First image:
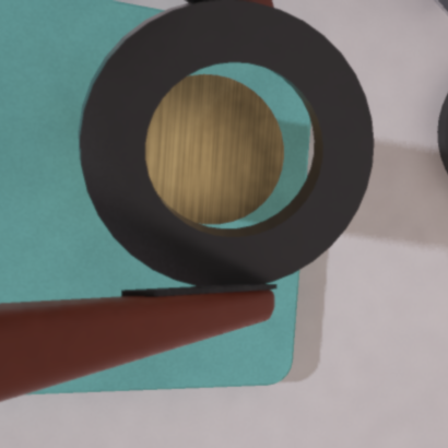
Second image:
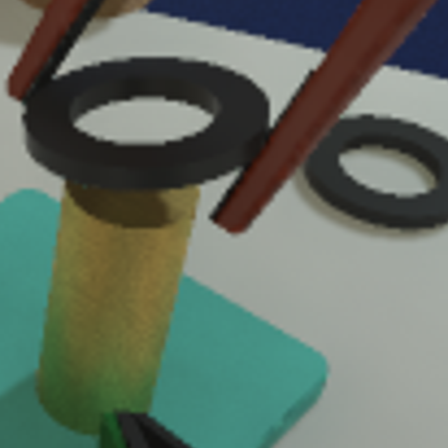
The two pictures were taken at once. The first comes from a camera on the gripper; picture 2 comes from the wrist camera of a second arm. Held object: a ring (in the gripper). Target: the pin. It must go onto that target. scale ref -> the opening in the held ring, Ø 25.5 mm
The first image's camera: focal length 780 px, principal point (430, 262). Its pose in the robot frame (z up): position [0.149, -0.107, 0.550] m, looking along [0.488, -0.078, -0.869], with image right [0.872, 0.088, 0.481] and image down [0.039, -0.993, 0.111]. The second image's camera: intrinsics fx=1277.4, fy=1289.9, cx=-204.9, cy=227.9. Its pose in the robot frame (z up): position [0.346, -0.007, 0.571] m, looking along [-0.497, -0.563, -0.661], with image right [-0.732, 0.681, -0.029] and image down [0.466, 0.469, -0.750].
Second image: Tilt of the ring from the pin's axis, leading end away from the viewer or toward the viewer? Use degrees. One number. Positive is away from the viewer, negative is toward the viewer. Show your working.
If it were straight, the ring would be seen about 54° from end-on
It's seen about 62° from end-on
Its back end leans 62 - 54 = 8° away from the viewer, so its leading end points toward the viewer
Final answer: -8
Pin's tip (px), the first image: (212, 150)
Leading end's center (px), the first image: (231, 146)
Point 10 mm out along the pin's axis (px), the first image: (227, 149)
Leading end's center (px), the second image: (143, 131)
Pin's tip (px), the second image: (131, 185)
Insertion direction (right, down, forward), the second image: [0.03, 0.75, 0.66]
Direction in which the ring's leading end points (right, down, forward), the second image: [0.15, 0.84, 0.51]
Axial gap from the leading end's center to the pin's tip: 12.4 mm
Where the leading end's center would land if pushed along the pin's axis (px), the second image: (133, 186)
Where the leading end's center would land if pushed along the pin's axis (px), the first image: (212, 148)
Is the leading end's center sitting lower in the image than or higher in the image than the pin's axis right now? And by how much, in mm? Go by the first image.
Higher, 0.3 mm
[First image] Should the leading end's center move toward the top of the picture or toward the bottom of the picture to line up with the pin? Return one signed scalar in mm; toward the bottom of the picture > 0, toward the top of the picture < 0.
0.3
